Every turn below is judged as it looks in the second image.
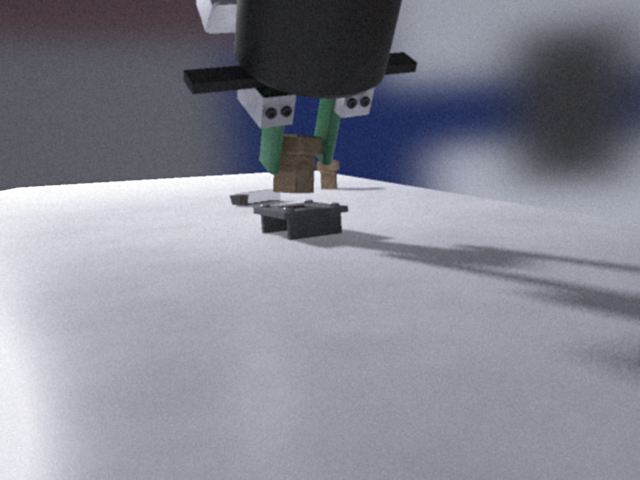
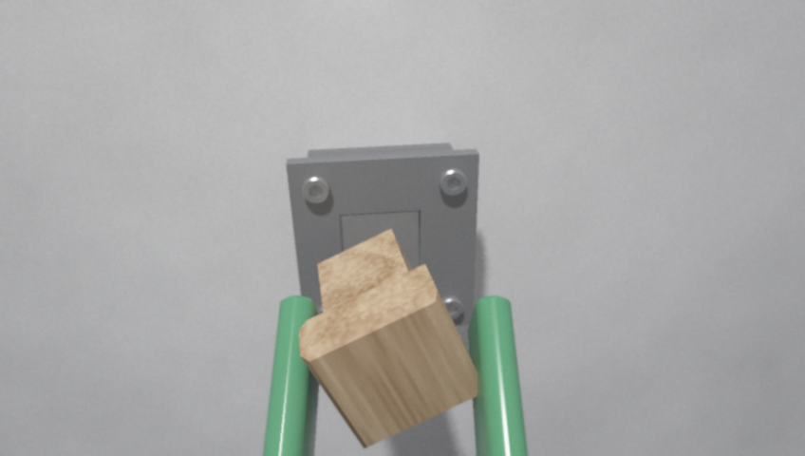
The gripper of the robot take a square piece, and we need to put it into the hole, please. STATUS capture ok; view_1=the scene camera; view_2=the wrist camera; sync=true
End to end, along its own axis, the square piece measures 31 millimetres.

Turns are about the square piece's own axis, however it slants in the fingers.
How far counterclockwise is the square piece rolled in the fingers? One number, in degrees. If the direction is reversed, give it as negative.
24
